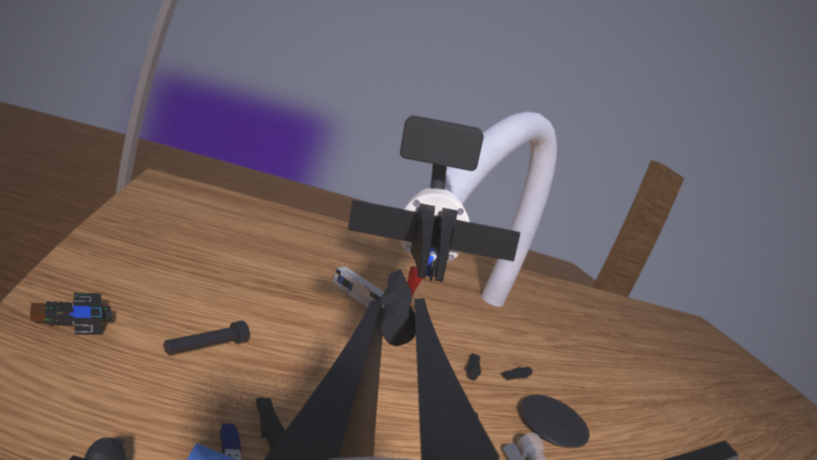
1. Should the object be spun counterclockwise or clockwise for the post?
Clockwise
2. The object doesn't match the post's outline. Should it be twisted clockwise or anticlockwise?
clockwise
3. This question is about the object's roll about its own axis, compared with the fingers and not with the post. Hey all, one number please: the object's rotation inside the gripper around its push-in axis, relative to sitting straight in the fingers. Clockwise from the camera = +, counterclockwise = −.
-22°
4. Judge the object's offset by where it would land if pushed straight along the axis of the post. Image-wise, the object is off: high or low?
Low
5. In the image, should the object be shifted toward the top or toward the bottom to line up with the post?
Toward the top
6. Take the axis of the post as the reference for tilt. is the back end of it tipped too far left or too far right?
right
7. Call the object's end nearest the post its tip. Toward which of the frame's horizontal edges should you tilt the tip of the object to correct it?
Toward the bottom edge
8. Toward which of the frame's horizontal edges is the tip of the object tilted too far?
Toward the top edge
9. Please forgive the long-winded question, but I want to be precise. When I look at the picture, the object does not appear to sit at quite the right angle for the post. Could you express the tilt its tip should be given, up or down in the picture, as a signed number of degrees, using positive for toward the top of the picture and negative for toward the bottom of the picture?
-8°
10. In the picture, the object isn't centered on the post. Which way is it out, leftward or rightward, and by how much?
Leftward, 15.3 mm
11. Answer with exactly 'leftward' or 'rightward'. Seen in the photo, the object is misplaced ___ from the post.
leftward
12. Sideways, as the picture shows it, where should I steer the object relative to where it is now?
Further right
